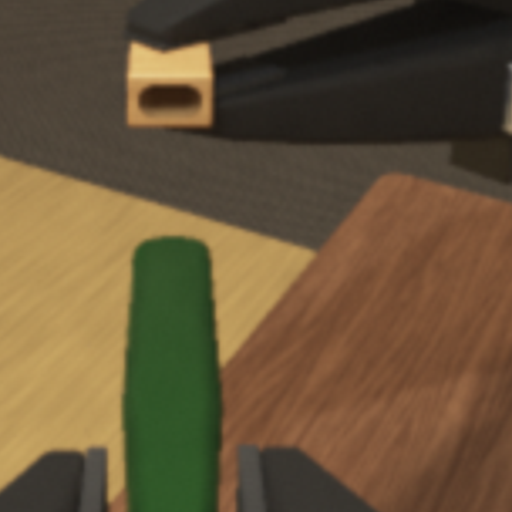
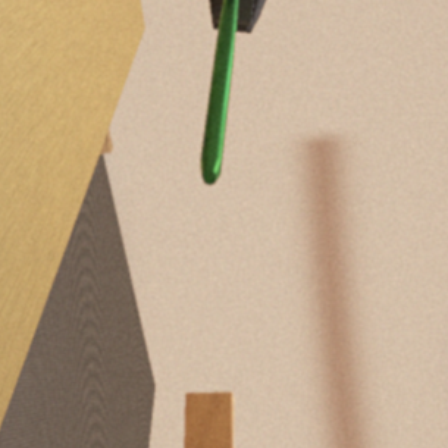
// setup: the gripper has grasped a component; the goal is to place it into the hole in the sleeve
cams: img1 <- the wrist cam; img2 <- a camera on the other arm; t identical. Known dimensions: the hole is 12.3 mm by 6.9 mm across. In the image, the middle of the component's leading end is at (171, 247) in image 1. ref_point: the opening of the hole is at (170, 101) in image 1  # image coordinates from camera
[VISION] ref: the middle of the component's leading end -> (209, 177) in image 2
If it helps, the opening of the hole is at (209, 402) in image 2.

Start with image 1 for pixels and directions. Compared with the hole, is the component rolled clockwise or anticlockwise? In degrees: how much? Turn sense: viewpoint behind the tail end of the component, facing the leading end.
0°
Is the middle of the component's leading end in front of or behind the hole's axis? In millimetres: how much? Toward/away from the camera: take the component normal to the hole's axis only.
Behind, 0.3 mm
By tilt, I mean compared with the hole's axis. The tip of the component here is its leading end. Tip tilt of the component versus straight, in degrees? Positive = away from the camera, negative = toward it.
+5°
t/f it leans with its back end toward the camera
true
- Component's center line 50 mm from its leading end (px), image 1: (172, 405)
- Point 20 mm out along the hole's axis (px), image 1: (170, 139)
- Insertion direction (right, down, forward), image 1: [-0.05, -0.31, 0.95]
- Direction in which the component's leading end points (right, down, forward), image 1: [-0.05, -0.22, 0.97]
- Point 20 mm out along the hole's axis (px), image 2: (209, 320)
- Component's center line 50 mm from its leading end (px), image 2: (225, 50)
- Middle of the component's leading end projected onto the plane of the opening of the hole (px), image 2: (207, 402)
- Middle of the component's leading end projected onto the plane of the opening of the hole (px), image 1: (171, 103)
